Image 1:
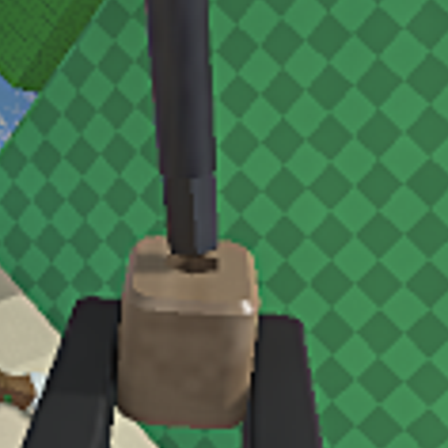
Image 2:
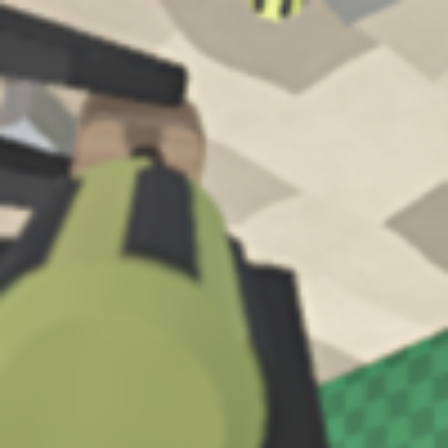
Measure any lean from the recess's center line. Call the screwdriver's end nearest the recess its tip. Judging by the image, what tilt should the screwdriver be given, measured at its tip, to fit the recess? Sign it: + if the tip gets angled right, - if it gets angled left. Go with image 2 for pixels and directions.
-2°
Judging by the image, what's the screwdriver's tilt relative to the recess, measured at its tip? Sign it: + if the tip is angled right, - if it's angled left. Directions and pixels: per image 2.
2°
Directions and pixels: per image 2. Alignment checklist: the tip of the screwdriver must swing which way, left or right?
left
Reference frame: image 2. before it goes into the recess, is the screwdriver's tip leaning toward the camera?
no
